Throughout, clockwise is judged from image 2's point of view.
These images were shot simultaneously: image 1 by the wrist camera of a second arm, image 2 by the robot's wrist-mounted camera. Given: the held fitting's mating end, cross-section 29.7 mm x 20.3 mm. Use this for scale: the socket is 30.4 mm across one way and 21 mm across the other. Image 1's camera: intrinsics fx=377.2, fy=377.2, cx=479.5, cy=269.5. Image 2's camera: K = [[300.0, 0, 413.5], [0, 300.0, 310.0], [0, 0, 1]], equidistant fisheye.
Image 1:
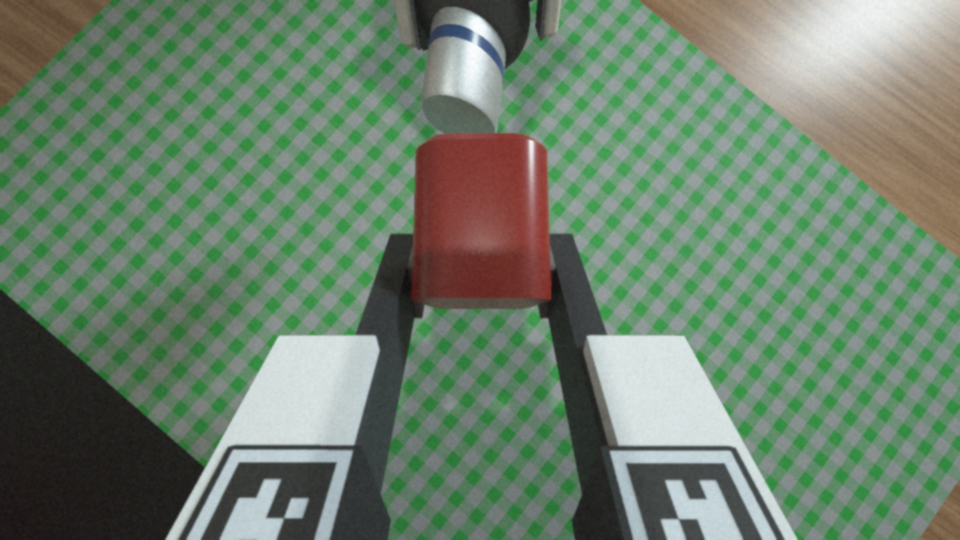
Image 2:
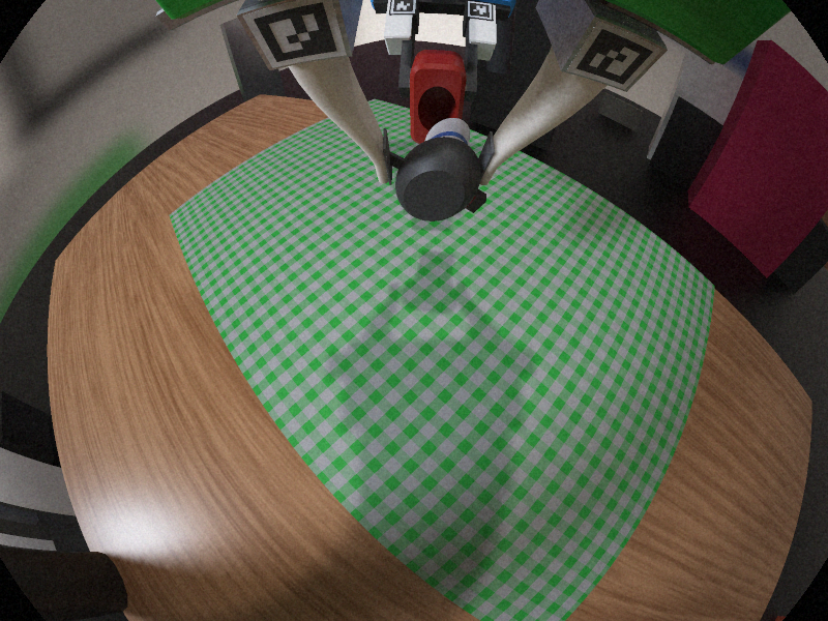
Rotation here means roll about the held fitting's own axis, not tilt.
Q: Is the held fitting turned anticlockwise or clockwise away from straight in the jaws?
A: Clockwise
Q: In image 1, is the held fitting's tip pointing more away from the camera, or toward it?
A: Toward
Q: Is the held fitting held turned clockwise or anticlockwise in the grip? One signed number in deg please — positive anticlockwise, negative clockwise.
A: -27
